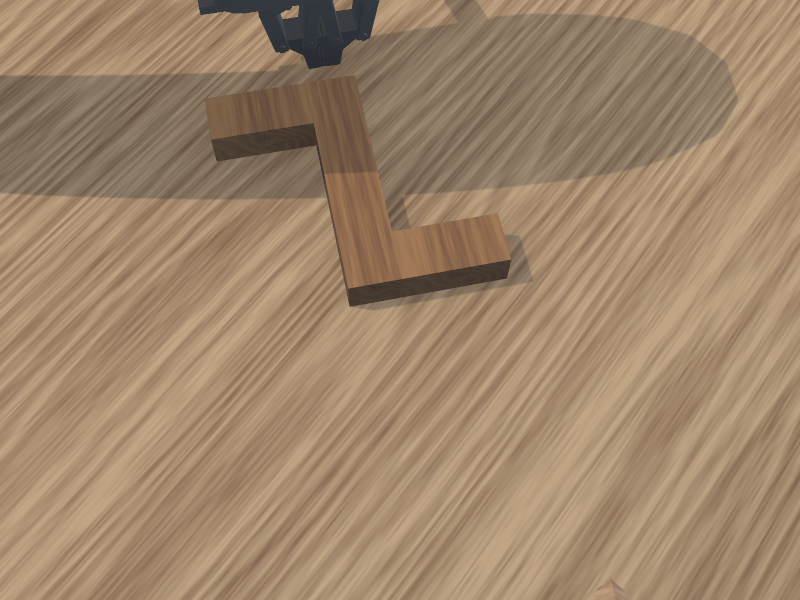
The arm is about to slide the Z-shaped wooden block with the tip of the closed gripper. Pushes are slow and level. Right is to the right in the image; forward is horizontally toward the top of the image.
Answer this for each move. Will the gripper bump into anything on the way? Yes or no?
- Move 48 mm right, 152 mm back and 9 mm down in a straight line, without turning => Yes
